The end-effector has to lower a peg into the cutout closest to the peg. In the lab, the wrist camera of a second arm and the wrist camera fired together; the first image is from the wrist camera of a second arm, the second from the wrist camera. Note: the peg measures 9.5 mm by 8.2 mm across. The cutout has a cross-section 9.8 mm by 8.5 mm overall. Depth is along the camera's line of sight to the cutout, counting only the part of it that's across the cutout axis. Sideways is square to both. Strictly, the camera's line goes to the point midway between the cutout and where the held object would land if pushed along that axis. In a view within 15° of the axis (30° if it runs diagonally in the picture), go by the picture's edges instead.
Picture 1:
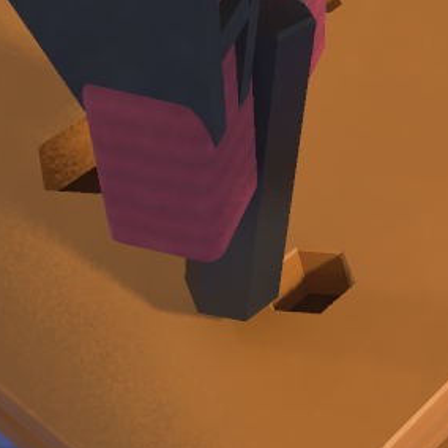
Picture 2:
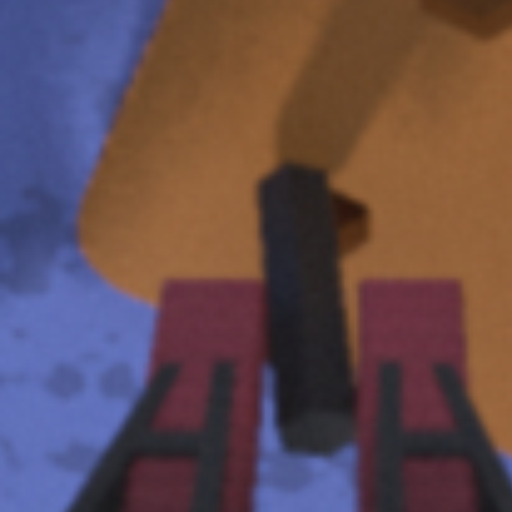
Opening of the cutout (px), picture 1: [307, 279]
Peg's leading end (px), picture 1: [231, 290]
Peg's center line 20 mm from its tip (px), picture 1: [246, 140]
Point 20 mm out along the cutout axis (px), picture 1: [268, 137]
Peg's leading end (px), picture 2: [294, 188]
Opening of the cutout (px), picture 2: [334, 225]
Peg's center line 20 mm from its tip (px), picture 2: [307, 321]
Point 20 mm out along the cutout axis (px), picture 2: [330, 320]
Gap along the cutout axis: 2 mm
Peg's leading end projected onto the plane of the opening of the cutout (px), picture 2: [295, 178]
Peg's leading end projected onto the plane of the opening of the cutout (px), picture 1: [236, 305]
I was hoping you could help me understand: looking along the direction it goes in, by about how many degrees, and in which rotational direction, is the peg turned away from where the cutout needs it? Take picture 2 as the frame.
6° counterclockwise
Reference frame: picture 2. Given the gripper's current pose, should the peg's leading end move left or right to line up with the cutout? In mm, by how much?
5 mm right
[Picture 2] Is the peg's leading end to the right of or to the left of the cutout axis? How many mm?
5 mm left
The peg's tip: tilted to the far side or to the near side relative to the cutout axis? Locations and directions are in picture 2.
Near side
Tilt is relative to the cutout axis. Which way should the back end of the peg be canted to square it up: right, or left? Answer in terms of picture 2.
It should be canted left.
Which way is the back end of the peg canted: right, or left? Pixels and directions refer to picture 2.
It's canted right.
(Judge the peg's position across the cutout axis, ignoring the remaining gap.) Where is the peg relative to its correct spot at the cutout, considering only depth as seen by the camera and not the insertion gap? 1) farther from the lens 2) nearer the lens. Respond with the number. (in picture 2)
2
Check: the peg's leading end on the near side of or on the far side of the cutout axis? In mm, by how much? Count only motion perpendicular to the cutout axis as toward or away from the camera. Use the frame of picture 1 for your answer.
0 mm
